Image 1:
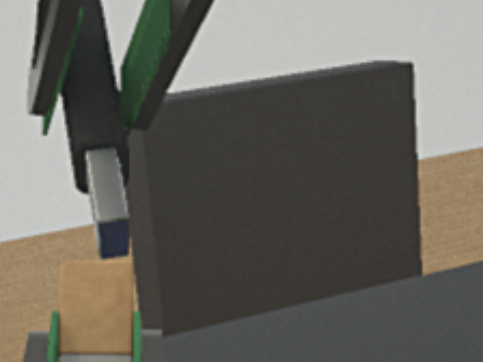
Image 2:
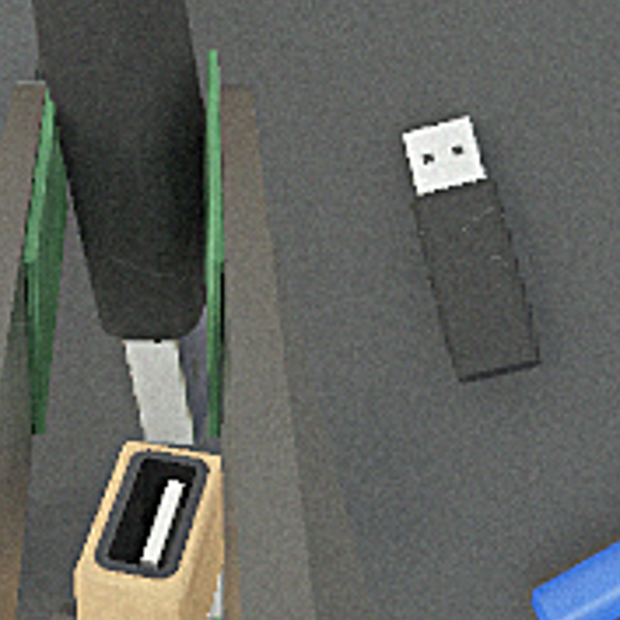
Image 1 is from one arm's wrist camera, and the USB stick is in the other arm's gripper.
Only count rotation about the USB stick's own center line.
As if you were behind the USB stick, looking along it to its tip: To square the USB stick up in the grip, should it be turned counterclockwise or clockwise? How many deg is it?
Counterclockwise, 14°

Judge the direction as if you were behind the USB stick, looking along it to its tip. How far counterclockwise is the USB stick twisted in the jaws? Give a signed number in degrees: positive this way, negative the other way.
-14

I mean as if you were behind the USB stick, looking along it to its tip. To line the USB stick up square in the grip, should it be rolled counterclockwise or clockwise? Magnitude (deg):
Counterclockwise, 14°

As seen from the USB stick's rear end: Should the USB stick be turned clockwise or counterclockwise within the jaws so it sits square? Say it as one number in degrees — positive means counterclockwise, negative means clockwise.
14
